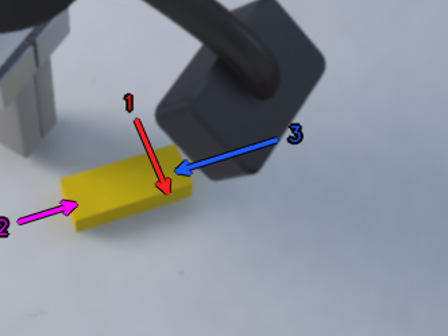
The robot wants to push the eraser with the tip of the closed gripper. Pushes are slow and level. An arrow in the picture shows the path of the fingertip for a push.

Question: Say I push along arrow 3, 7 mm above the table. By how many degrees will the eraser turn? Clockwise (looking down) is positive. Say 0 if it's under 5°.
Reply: 0
